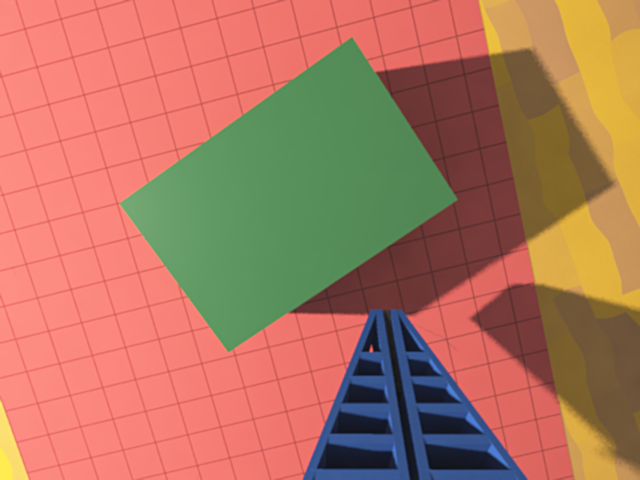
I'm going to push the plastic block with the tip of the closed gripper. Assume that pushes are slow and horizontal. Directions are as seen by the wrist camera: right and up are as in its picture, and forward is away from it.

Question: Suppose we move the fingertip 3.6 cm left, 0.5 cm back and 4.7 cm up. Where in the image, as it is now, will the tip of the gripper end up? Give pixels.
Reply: (267, 171)

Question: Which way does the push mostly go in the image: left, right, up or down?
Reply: up

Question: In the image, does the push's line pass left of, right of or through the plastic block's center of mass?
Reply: Through it

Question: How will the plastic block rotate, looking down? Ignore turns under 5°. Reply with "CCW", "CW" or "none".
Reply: none
